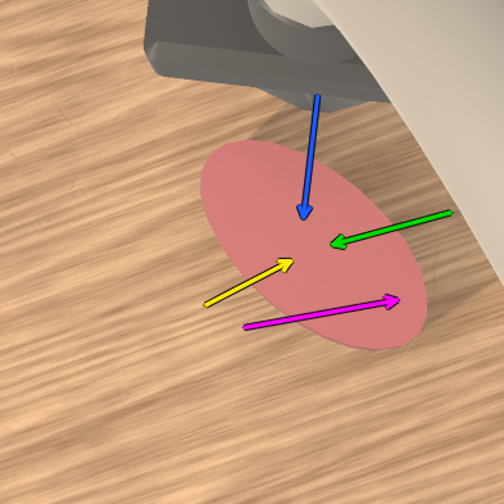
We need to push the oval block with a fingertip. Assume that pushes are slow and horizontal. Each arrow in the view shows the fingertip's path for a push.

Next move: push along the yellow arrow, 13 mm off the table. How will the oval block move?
It slides along with almost no turn.
